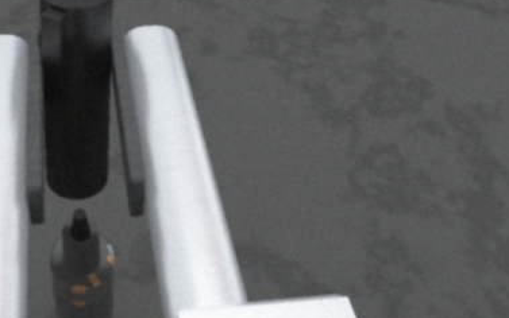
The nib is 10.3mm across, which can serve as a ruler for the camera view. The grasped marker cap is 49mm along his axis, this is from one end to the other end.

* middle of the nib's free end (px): (79, 213)
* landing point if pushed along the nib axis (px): (79, 215)

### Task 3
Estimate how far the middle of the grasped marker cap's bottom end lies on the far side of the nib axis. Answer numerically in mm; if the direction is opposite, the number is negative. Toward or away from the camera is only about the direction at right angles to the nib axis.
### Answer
-0.4

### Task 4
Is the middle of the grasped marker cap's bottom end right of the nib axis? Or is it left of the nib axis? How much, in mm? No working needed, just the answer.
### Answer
left, 0.2 mm

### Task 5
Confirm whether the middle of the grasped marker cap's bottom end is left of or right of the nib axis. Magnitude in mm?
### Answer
left, 0.2 mm

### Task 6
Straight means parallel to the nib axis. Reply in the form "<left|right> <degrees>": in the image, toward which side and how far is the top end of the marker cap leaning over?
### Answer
right 2

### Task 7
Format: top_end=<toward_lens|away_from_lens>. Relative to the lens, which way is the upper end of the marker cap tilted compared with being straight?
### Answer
top_end=away_from_lens

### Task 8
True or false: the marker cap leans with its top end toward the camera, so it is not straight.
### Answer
False
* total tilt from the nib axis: 12°
